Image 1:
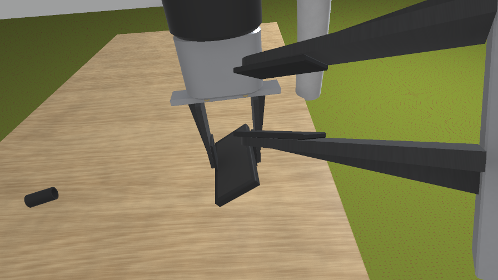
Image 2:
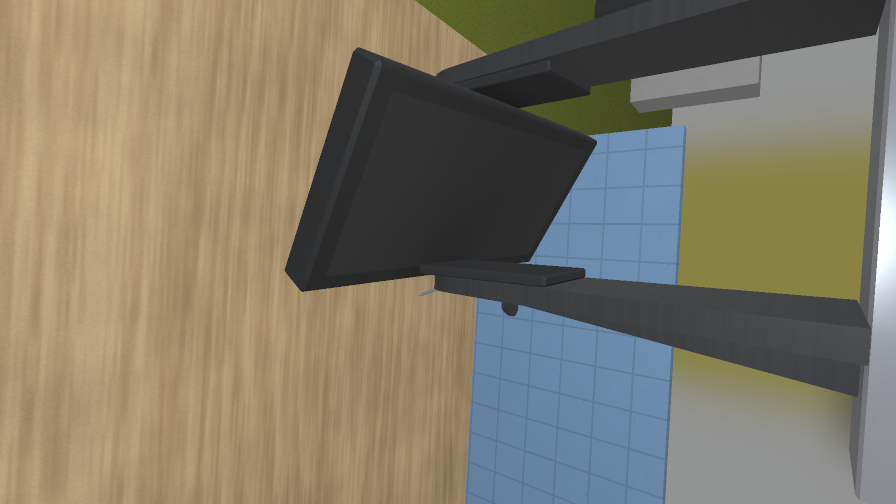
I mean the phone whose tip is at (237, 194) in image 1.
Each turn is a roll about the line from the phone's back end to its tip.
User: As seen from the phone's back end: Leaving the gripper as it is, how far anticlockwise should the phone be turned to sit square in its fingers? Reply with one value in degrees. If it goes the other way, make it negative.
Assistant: 31
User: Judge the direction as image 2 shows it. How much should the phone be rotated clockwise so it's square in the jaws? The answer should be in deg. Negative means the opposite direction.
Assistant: -31
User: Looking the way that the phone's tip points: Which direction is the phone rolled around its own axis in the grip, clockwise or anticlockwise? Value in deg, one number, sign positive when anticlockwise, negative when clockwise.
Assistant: -31
